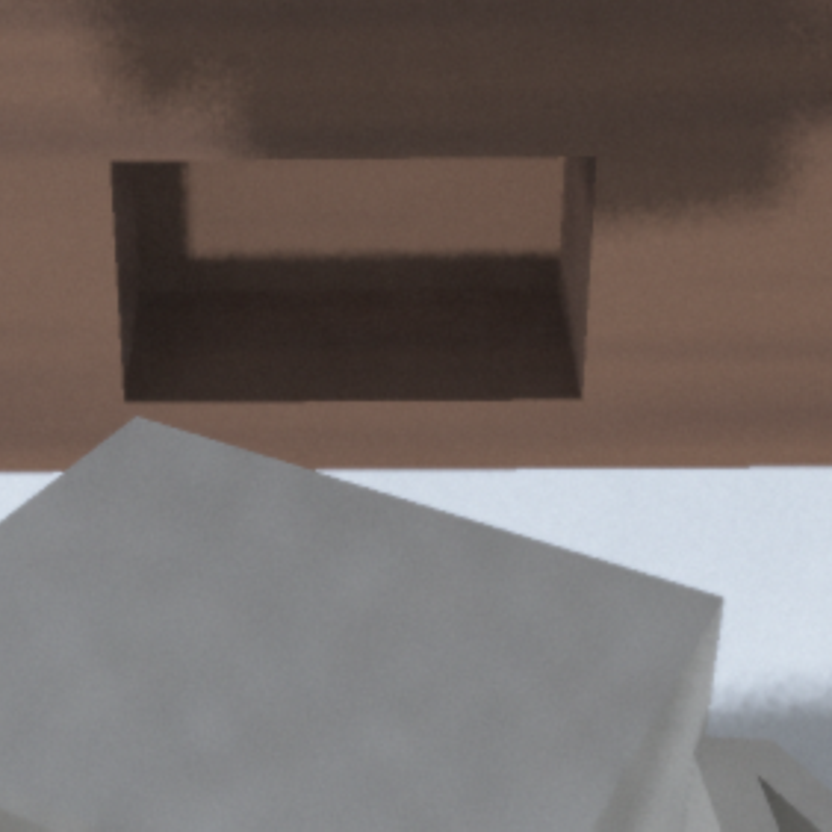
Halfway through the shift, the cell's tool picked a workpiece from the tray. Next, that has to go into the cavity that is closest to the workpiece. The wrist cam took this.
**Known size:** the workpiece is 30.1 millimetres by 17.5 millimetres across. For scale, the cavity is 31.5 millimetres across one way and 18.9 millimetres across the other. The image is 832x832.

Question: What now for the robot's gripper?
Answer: Swing the workpiece's back end 26.4° to the right and 11.1° away from the viewer, pivoting on its leading end. Shift the workpiece 2 mm to the left and 3 mm away from the viewer. Then slide it straight in.

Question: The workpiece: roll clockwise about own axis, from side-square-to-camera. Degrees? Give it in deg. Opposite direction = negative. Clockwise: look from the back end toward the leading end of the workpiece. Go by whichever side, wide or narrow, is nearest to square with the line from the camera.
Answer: -28.5
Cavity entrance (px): [352, 283]
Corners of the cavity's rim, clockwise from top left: [109, 161], [596, 156], [582, 400], [123, 403]
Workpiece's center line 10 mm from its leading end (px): [309, 769]
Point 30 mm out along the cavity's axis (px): [367, 584]
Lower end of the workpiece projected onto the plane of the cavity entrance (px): [373, 241]
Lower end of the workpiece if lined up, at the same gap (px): [373, 707]
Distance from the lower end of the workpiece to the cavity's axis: 4 mm
